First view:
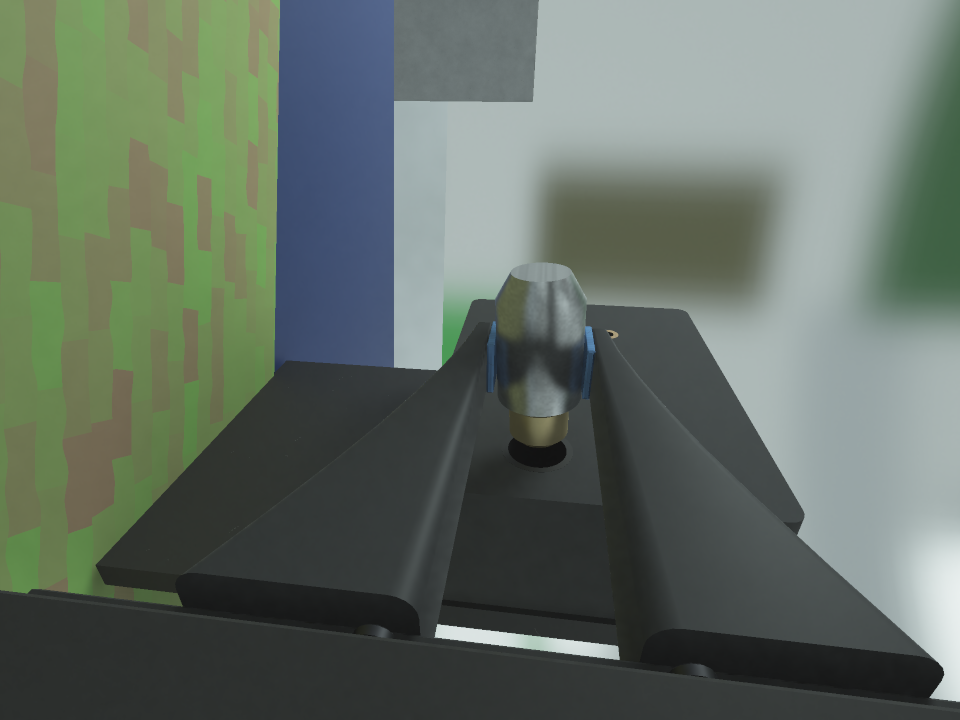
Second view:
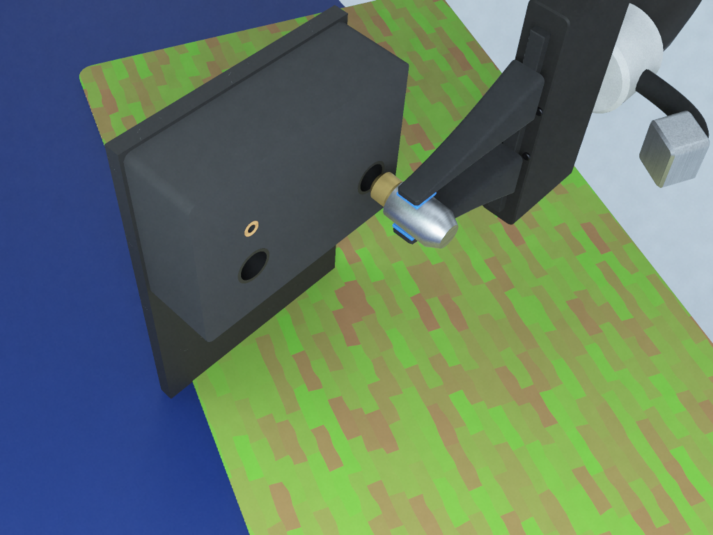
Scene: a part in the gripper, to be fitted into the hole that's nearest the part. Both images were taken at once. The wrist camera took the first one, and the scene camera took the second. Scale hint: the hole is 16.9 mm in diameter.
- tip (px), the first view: [538, 435]
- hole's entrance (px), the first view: [537, 449]
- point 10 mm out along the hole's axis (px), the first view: [539, 420]
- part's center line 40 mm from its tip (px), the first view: [540, 304]
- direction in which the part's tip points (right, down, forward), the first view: [0.04, 0.88, 0.48]
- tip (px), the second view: [377, 182]
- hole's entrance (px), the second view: [371, 177]
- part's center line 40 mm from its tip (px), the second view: [436, 227]
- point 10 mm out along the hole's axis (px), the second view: [385, 187]
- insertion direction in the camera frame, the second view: [-0.72, -0.57, 0.40]
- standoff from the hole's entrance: 0.48 cm
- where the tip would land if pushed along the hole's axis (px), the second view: [371, 177]
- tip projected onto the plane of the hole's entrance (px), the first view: [537, 449]

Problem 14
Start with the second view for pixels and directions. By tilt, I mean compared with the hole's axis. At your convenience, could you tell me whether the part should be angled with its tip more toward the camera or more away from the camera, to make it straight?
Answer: Away

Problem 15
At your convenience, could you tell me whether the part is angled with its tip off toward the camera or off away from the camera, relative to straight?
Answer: Toward
